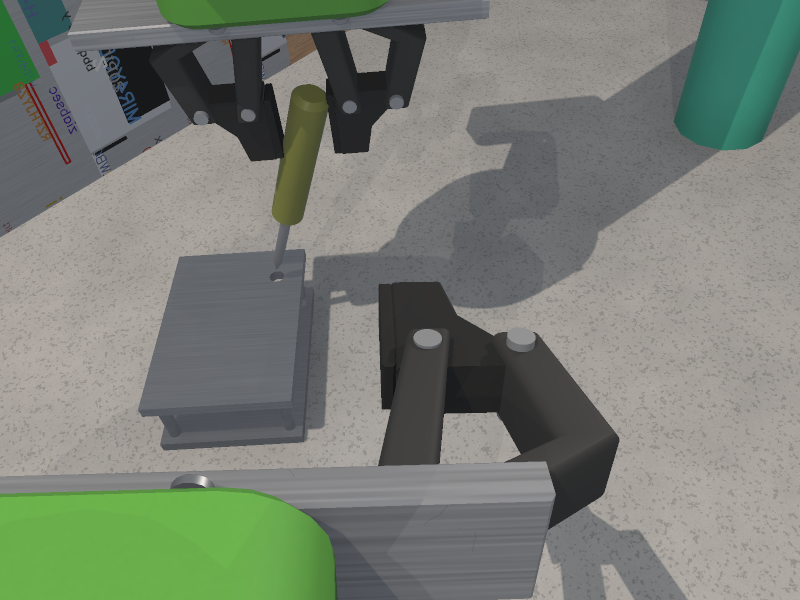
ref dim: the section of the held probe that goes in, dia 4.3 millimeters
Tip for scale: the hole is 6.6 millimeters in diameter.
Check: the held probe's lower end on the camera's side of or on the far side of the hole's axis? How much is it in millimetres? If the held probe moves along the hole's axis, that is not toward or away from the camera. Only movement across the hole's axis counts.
Camera's side, 2 mm
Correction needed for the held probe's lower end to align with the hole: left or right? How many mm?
Left, 1 mm
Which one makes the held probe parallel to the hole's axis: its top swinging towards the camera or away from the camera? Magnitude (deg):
Away, 15°
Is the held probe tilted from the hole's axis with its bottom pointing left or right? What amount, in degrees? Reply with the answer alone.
Left, 14°
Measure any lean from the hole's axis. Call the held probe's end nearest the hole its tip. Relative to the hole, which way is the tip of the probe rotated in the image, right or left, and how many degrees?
Left, 14 degrees
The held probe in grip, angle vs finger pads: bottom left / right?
Left
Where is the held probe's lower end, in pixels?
(276,268)
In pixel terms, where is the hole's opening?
(276,276)
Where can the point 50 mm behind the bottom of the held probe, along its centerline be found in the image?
(291,196)
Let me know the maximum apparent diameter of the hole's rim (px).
15 px
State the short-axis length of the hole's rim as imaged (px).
10 px
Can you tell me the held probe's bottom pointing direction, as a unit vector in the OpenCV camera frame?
[-0.26, 0.52, 0.81]
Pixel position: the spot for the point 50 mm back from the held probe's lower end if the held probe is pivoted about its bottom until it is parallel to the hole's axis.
(251,178)
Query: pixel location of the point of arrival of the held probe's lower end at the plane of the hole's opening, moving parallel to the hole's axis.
(279,279)
